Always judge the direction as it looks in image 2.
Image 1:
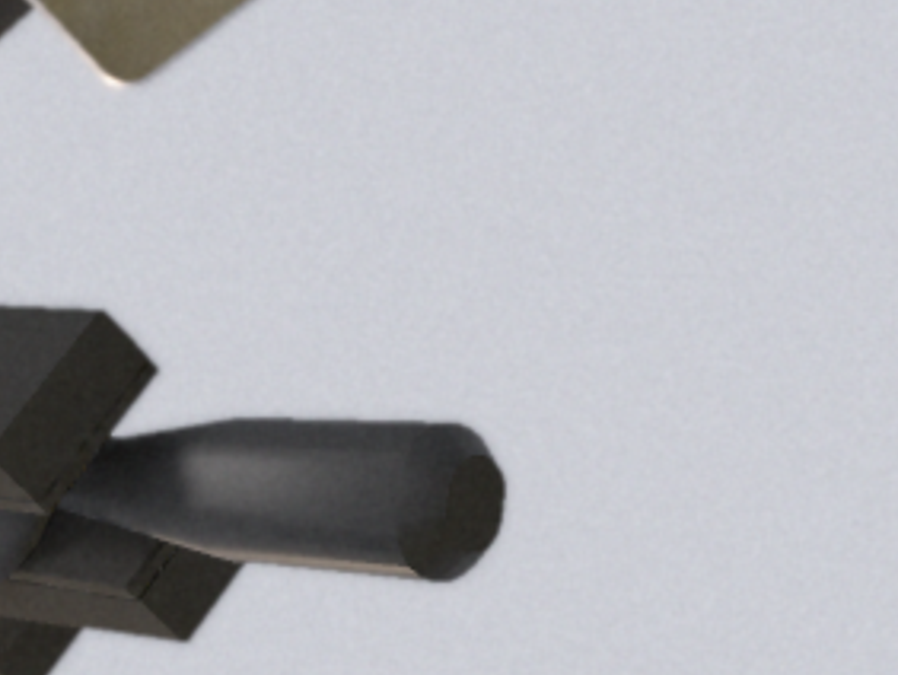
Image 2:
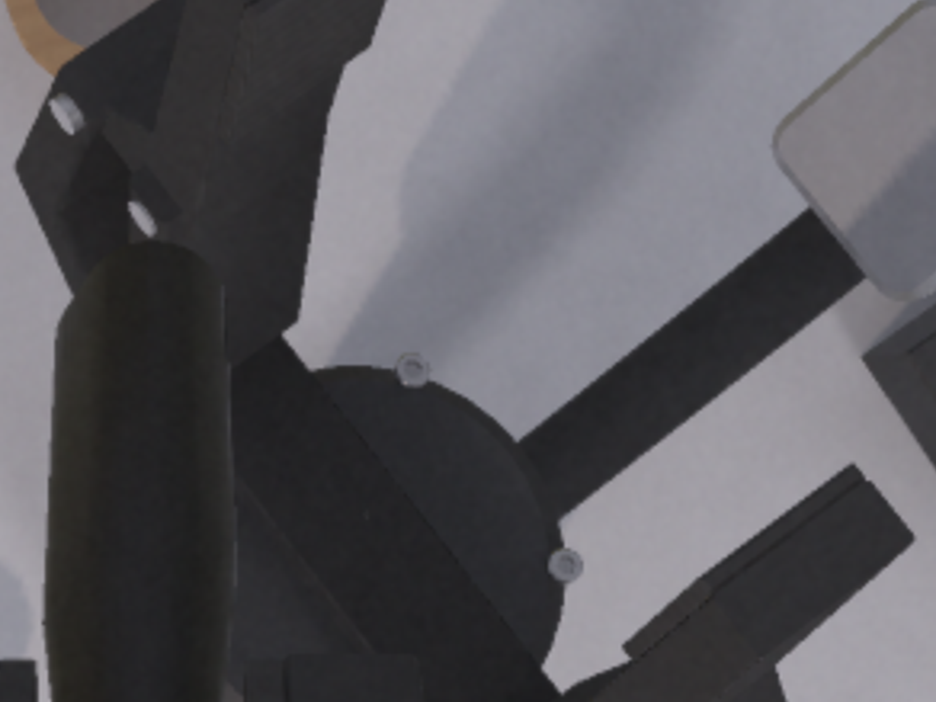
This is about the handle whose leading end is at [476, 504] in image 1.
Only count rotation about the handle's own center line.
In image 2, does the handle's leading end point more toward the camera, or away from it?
away
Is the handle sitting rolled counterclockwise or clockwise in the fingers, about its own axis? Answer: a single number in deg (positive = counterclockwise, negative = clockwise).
-31.5
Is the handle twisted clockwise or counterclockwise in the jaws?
clockwise
